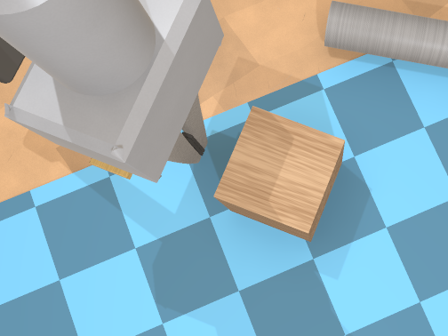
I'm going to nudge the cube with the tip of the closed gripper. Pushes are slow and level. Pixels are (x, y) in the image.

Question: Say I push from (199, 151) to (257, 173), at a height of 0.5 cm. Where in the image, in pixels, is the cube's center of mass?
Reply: (283, 178)

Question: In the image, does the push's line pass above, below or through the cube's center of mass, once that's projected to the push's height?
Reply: Through it

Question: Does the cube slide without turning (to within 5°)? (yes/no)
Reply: yes
